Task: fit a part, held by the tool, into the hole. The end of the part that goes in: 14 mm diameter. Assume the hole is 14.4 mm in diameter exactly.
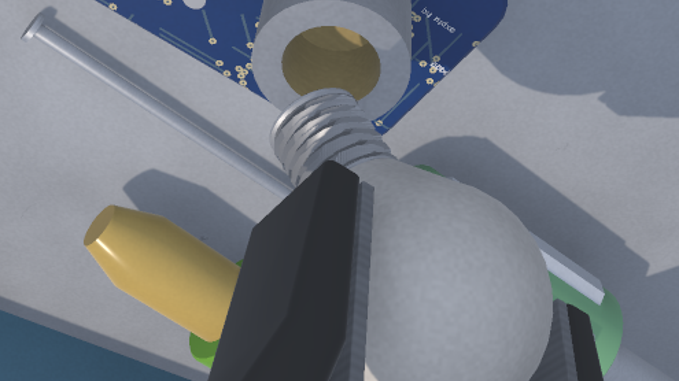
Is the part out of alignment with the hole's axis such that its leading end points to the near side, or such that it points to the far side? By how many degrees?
8 degrees to the near side
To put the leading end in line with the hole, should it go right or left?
right
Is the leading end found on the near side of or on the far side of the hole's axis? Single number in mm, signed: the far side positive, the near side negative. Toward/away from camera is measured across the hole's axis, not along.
+3
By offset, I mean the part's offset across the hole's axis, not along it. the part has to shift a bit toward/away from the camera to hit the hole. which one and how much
toward, 3 mm
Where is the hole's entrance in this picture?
[331, 67]
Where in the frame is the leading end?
[311, 121]
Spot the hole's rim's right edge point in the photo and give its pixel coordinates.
[380, 73]
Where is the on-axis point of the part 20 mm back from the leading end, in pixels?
[380, 229]
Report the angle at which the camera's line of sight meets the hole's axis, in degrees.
37
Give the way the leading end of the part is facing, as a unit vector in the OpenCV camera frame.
[-0.49, -0.70, 0.52]
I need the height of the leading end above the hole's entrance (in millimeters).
9
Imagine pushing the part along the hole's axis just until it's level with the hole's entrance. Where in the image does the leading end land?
[317, 83]
